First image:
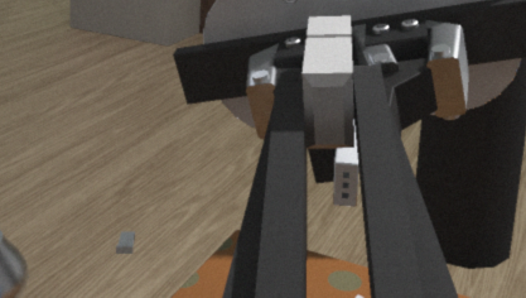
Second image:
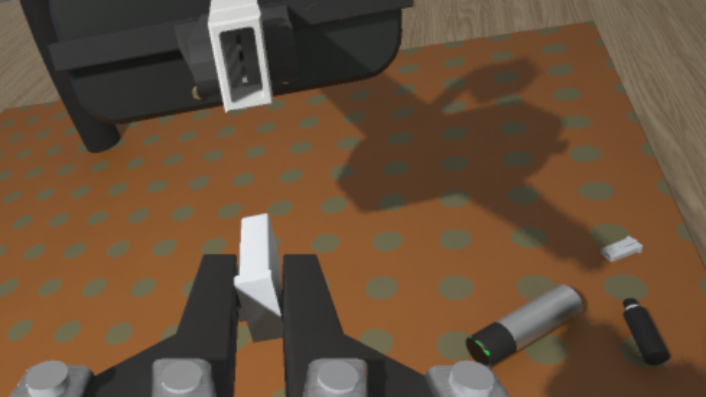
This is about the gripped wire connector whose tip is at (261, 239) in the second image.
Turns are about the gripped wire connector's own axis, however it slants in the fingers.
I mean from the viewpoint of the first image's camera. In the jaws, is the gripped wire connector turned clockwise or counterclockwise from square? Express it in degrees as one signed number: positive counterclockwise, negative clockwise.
-13

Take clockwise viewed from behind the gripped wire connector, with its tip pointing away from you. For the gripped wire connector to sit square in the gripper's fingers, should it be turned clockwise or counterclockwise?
Clockwise

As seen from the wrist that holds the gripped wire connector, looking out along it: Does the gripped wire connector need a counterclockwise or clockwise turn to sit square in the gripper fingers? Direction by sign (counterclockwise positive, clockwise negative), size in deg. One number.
-13
